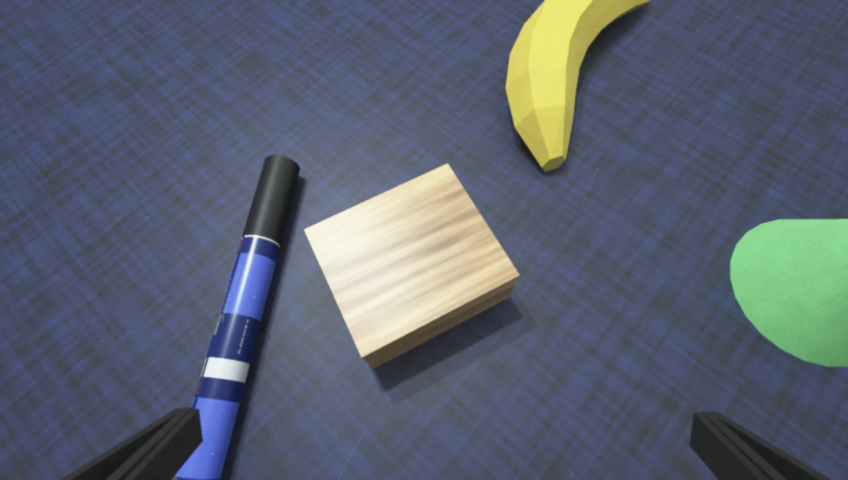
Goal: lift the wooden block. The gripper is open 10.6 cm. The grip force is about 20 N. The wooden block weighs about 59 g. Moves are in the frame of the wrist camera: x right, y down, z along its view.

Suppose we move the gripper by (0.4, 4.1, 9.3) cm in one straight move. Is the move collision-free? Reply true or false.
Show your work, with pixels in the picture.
Path of the gripper's tip: (441, 426) to (441, 431)
Height above the table: 7.8 cm to -2.3 cm
After 7.6 cm, a finger hits the table at (297, 438).
Answer: false
